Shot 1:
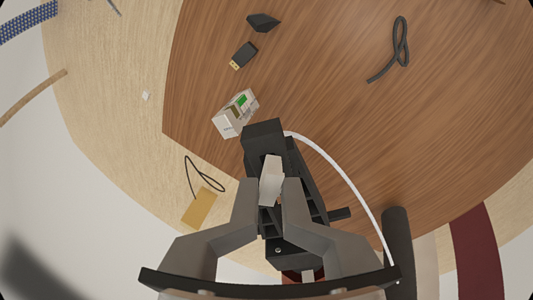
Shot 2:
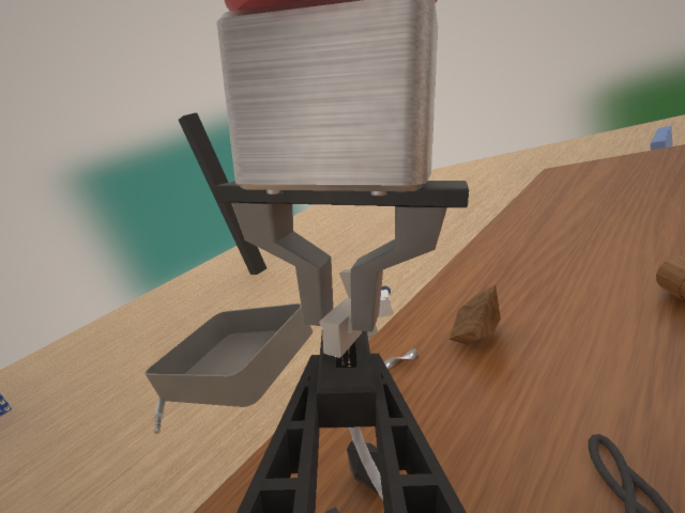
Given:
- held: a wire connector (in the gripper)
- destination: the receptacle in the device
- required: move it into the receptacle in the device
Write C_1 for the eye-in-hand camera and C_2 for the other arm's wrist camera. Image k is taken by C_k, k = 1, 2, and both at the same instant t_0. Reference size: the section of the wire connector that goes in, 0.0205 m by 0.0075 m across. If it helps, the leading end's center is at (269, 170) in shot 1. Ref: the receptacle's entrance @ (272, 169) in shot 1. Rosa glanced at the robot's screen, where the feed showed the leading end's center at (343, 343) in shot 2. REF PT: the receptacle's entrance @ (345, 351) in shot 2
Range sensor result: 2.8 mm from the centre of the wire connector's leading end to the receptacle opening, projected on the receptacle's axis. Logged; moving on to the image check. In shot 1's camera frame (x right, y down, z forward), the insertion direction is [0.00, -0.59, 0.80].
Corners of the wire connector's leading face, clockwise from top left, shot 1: (266, 153), (281, 156), (272, 184), (259, 183)
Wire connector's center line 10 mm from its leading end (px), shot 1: (269, 184)
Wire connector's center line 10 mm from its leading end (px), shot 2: (342, 320)
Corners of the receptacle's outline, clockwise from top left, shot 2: (335, 338), (354, 337), (357, 367), (335, 368)
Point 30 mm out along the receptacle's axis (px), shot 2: (343, 282)
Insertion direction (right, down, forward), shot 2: [0.03, 0.95, 0.31]
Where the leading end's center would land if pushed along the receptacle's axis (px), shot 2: (343, 349)
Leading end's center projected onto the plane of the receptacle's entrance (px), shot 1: (269, 166)
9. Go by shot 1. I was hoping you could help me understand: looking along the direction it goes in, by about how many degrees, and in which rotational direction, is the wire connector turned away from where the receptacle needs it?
27° clockwise
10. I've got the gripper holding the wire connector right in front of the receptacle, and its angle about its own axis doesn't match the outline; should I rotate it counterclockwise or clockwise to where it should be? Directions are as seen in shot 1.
Rotate it 27° counterclockwise.
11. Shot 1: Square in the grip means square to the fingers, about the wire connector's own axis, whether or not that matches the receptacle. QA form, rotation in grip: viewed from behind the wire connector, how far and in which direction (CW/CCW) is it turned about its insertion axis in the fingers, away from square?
11° CW
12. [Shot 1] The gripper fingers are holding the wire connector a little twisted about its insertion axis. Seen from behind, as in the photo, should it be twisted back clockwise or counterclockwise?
Counterclockwise
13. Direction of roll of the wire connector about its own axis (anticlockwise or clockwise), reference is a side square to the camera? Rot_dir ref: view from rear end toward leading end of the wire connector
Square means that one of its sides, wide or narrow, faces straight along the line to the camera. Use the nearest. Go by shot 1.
Clockwise
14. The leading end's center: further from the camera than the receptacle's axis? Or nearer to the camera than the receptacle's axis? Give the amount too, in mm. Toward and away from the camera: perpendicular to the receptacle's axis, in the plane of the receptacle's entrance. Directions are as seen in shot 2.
2.1 mm further
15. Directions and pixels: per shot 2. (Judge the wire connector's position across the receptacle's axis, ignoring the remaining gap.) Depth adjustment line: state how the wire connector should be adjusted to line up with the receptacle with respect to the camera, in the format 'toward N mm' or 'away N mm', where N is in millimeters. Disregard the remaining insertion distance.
toward 2.1 mm
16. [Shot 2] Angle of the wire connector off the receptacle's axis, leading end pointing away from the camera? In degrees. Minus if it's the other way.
0
